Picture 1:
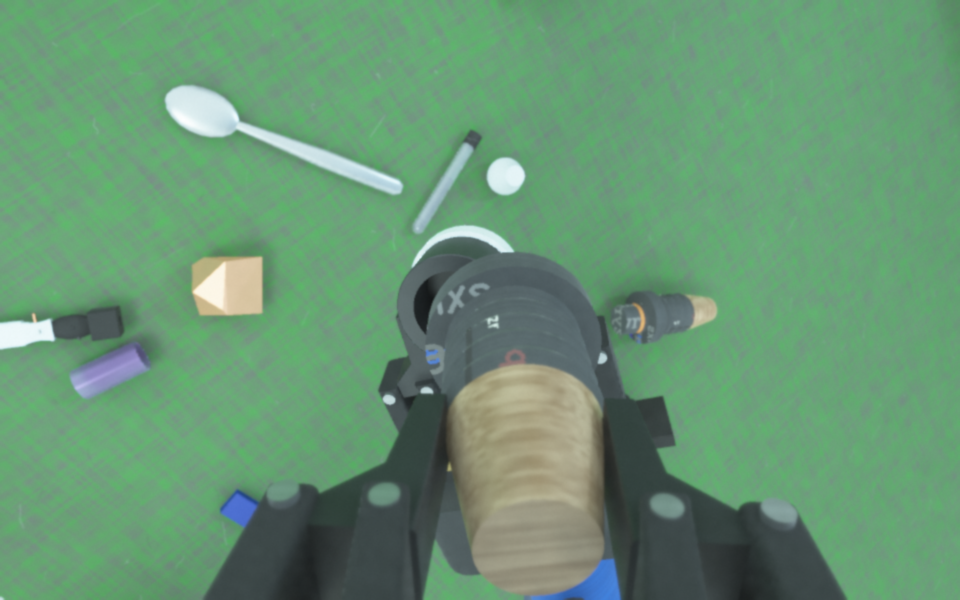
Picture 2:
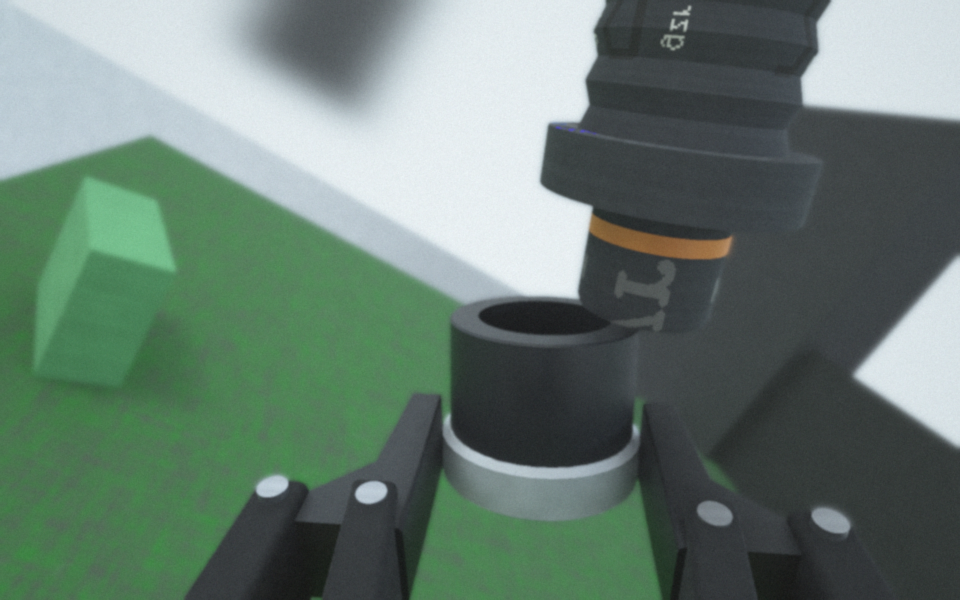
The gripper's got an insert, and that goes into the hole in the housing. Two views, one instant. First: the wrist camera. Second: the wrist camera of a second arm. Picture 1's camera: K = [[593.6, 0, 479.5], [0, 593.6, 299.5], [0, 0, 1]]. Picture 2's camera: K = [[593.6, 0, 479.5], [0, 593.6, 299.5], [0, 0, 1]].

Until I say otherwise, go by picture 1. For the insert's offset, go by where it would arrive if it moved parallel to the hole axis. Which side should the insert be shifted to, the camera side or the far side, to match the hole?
The far side, 11 mm.

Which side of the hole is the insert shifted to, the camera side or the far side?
The camera side, 11 mm.

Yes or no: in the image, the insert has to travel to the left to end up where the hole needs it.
Yes

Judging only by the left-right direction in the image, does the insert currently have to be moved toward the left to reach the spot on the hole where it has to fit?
Yes

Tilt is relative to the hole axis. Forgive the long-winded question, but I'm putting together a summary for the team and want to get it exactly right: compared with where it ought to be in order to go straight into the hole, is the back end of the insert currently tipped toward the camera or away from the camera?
Away

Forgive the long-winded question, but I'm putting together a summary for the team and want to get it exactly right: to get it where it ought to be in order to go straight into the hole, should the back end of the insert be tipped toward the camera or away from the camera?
Toward

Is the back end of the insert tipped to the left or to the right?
right

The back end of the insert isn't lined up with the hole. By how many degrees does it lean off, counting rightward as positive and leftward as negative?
+9°
